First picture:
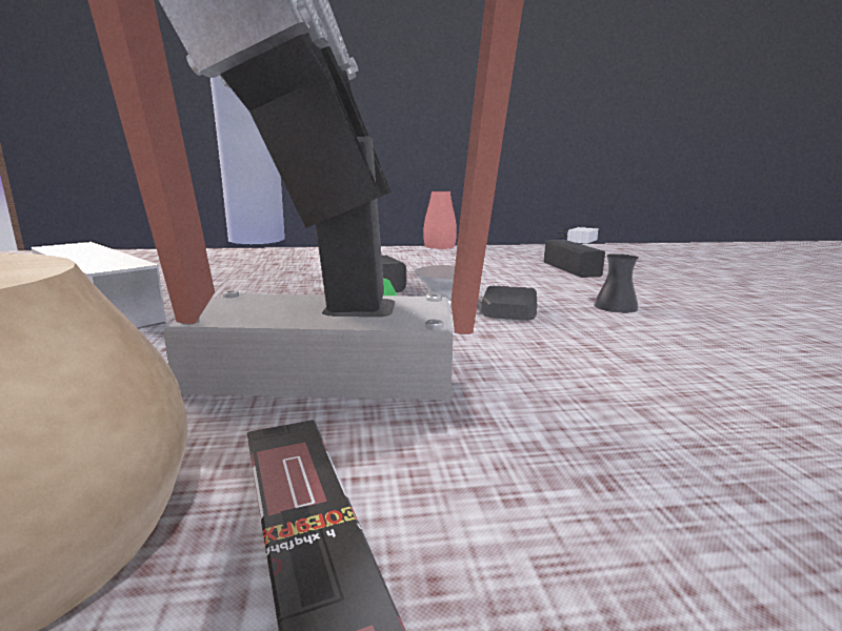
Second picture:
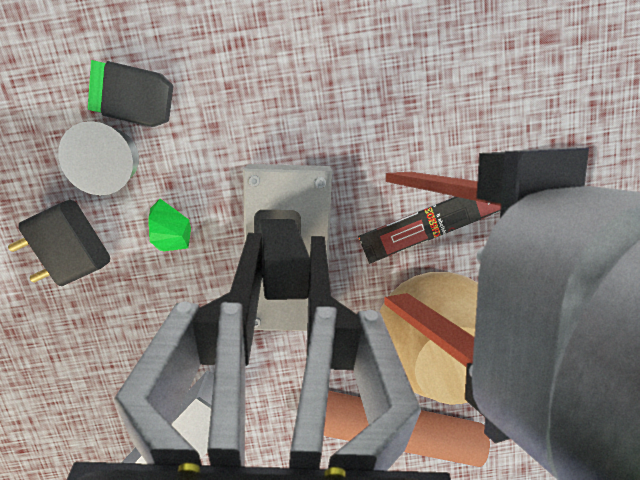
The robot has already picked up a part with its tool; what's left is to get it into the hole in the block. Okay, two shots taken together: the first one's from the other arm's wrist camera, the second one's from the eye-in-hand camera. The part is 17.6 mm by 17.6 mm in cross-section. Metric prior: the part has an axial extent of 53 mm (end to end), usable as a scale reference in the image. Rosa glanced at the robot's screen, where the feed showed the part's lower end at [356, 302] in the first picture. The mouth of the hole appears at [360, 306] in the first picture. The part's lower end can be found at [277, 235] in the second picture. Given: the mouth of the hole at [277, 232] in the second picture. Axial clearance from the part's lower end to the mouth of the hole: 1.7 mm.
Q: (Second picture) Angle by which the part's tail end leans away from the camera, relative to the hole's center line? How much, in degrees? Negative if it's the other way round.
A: 1
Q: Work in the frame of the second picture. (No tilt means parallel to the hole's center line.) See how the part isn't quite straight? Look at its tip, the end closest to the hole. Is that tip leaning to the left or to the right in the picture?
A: Left
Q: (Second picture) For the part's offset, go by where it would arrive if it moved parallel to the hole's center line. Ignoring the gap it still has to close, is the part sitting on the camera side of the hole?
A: No
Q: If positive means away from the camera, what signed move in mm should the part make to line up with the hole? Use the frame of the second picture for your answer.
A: -1.1 mm
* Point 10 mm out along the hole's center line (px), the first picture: [359, 278]
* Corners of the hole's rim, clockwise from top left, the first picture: [333, 297], [396, 298], [391, 317], [318, 316]
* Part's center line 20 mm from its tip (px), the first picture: [350, 245]
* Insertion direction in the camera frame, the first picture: [-0.01, 0.96, 0.29]
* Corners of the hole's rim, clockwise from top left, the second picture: [253, 209], [301, 210], [300, 255], [254, 254]
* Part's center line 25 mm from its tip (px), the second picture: [281, 253]
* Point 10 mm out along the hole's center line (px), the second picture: [276, 238]
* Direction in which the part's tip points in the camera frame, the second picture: [-0.17, -0.33, 0.93]
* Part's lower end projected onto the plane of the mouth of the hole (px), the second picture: [277, 234]
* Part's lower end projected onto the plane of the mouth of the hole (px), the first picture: [356, 306]
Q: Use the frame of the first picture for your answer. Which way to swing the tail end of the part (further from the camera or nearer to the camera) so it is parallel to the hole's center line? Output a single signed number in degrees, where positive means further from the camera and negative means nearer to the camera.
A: 8
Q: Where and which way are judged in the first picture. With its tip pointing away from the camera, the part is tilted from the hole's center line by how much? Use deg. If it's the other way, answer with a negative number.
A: 8
